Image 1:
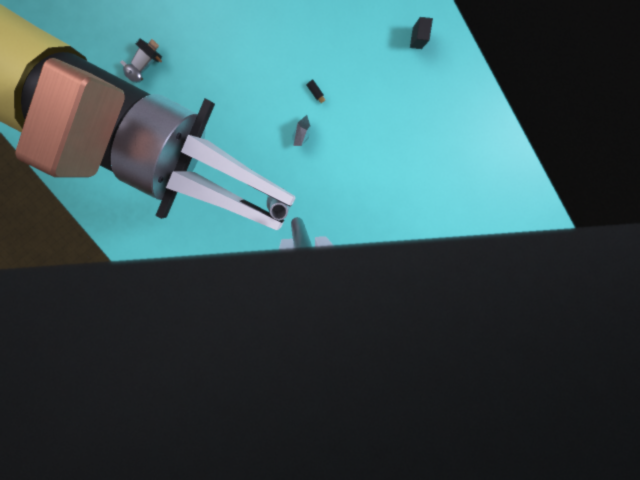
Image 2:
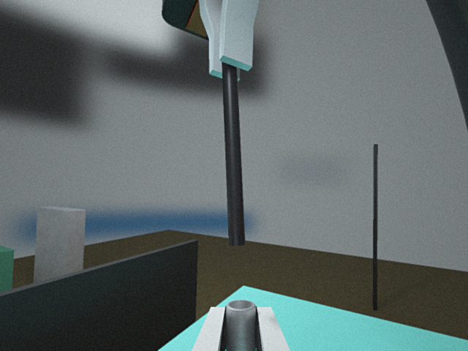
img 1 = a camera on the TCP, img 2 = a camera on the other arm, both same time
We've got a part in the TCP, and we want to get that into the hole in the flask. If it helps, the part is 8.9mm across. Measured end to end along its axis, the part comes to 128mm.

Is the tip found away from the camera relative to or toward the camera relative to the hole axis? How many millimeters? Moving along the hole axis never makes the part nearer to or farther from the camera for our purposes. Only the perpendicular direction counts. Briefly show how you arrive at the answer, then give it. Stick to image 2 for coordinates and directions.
Tip at (237, 244), hole at (241, 304)
Gap along the axis ≈ 25.3 mm
Pushed straight in, it lands at (236, 295)
Its miss has a component of 8.9 px away from the camera
Scale that way ≈ 0.69 px/mm
Offset = 8.9 / 0.69 = 12.9 mm
So: 12.9 mm away
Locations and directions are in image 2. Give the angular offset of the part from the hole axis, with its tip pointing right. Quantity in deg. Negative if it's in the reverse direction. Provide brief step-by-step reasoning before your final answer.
Tip at (237, 244)
50 mm back along its center line: (233, 152)
If it were straight, that would be at (237, 153)
The difference has a component of 4.2 px left
At about 1.79 px/mm, that's 4.2 / 1.79 = 2.3 mm
Its tail end leans asin(2.3 / 50) = 3° that way, so its tip points right
So: 3
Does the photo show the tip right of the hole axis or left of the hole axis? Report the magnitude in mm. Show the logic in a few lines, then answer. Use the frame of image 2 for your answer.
Tip at (237, 244), hole at (241, 304)
Gap along the axis ≈ 25.3 mm
Pushed straight in, it lands at (236, 295)
Its miss has a component of 4.0 px left
Scale that way ≈ 2.06 px/mm
Offset = 4.0 / 2.06 = 1.9 mm
So: 1.9 mm left
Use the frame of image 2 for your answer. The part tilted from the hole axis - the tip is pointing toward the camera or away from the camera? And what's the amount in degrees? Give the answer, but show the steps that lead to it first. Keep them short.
If it were straight, the part would be seen about 84° from end-on
It's seen about 82° from end-on
Its tail end leans 84 - 82 = 2° toward the camera, so its tip points away from the camera
So: 2° away
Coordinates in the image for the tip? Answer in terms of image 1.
(297, 223)
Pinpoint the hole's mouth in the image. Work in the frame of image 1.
(278, 211)
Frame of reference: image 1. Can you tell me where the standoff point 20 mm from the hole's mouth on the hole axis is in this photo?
(279, 216)
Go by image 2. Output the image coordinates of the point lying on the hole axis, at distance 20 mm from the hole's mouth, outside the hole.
(241, 258)
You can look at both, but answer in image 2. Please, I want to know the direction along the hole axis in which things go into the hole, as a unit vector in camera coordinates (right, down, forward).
[0.00, 0.99, -0.16]
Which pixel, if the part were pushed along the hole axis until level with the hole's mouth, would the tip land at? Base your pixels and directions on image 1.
(295, 216)
